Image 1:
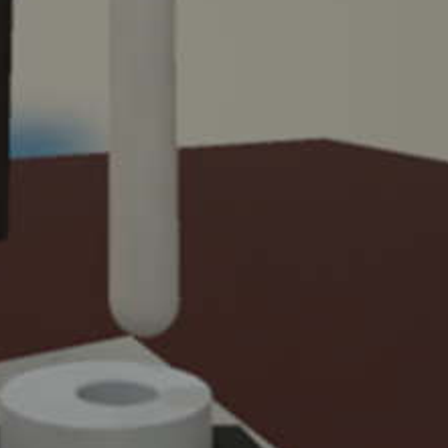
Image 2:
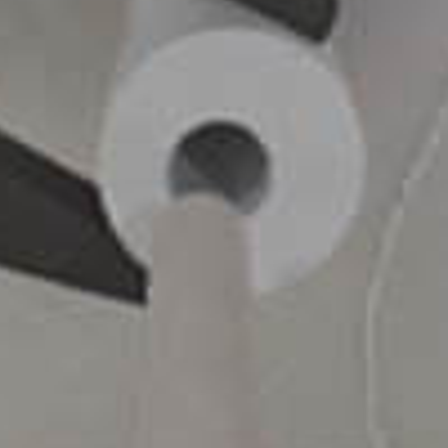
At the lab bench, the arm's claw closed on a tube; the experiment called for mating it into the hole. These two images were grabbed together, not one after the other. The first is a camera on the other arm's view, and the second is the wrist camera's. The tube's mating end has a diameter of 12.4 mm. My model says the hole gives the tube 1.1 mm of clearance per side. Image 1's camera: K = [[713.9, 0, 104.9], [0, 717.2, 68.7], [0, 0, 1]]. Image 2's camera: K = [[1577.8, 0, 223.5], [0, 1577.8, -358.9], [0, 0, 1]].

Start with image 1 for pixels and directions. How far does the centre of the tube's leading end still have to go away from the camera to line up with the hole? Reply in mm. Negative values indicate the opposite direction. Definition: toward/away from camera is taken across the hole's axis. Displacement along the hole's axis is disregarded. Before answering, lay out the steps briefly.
Image 1: tip at [144, 335], hole at [117, 391]
Image 2: tip at [199, 226], hole at [220, 174]
Let g be the gap along the axis, d the offset away from image 1's camera, and s the offset to the right in image 1
s ≈ 4.8 mm
In image 1 it looks 9.0 mm out along the axis: 0.96 g + 0.29 d - 0.01 s = 9.0
In image 2 it looks -3.1 mm across the axis (right is positive): 0.85 d - 0.53 s = -3.1
Solving: g = 9.6 mm, d = -0.7 mm
So: 0.7
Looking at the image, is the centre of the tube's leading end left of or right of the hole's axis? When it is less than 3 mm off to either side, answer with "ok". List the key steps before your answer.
Tip at [144, 335], hole at [117, 391]
Gap along the axis ≈ 9.6 mm
Pushed straight in, it lands at [144, 392]
Its miss has a component of 26.9 px right
Scale that way ≈ 5.66 px/mm
Offset = 26.9 / 5.66 = 4.8 mm
So: right
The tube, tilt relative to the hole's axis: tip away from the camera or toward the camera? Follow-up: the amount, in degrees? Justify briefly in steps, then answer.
If it were straight, the tube would be seen about 77° from end-on
It's seen about 77° from end-on
Its rear end leans 77 - 77 = 0°
So: 0 deg
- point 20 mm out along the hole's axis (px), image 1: [117, 274]
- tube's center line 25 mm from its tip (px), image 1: [143, 192]
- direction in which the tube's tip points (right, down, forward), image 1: [0.00, 0.99, -0.13]
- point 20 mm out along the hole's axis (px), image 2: [222, 224]
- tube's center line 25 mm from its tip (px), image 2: [200, 301]
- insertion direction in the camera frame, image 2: [-0.02, 0.02, 1.00]
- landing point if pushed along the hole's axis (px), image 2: [199, 202]
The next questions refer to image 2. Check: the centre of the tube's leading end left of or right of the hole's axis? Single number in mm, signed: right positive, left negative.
-3.0
